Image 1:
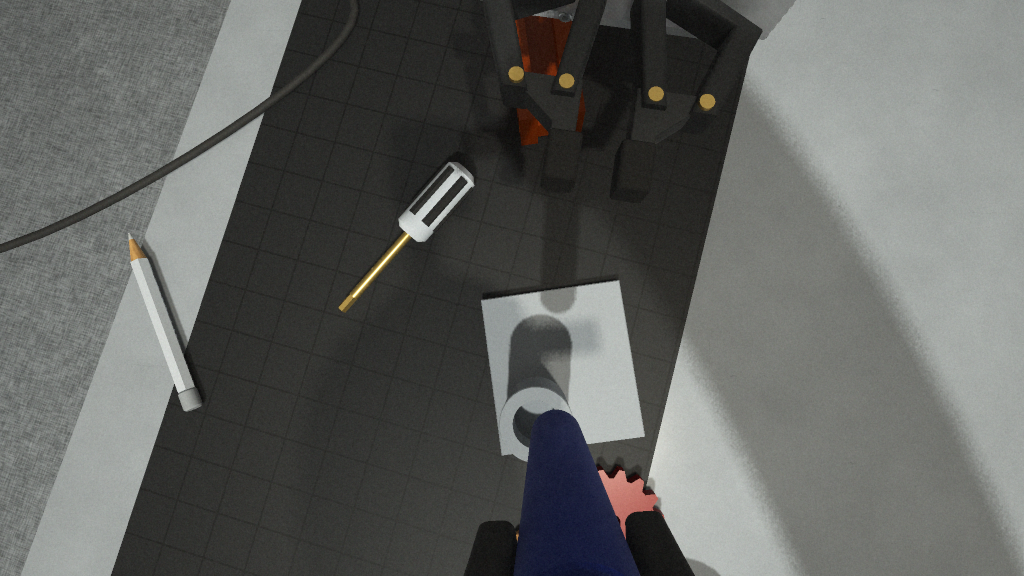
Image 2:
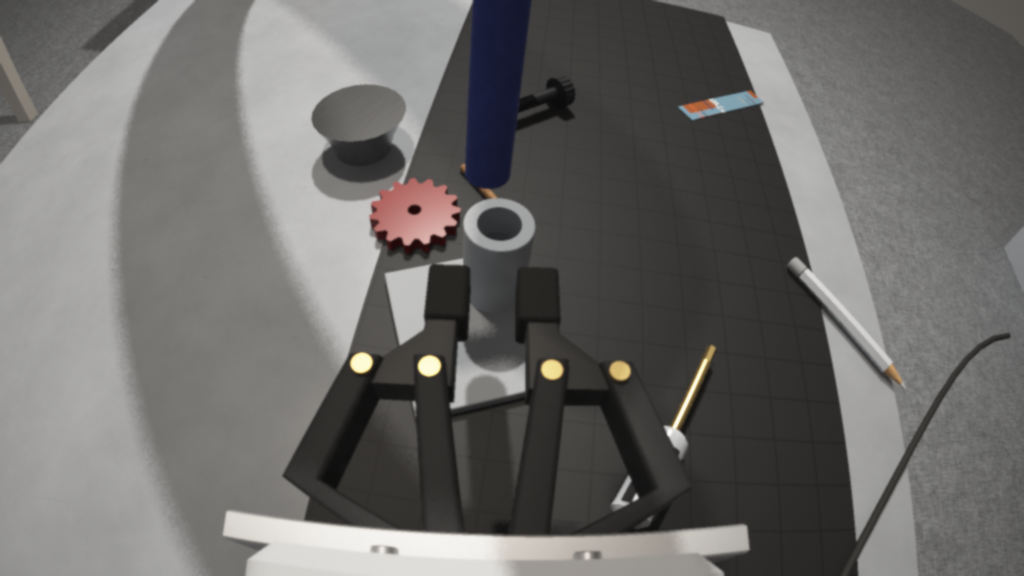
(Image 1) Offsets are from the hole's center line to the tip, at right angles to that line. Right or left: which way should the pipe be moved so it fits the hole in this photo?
left

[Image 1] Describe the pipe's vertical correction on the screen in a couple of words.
Move it down

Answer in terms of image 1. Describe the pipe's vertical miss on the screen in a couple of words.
Too far up
